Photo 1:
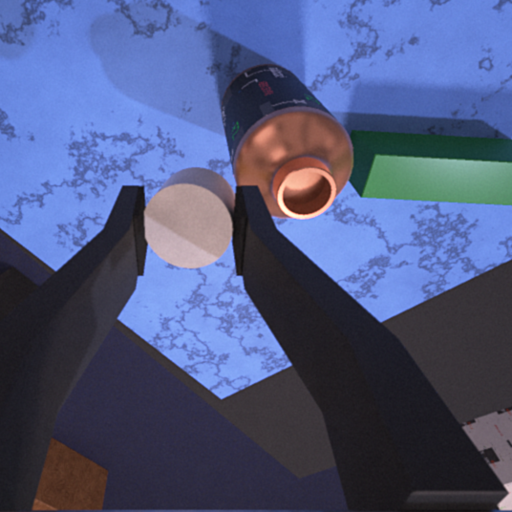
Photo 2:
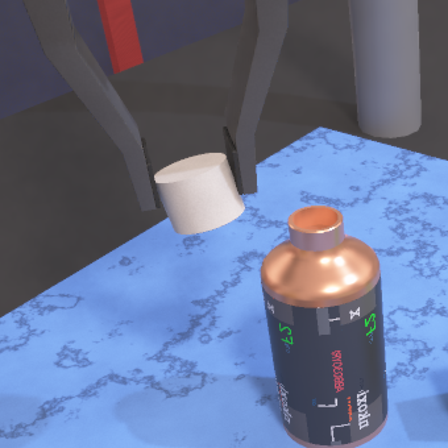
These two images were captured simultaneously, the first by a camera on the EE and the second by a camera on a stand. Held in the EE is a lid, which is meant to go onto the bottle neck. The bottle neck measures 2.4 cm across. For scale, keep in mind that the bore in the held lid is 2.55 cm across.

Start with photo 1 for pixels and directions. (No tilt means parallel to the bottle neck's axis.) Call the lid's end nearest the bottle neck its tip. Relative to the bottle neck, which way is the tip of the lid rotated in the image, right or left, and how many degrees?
Right, 6 degrees
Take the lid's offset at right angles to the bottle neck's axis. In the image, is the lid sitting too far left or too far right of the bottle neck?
Left
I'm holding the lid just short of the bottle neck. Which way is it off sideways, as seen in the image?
Left.
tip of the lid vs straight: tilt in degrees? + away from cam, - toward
+14°
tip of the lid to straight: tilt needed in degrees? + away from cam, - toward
-14°
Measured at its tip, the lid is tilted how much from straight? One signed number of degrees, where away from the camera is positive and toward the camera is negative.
+14°
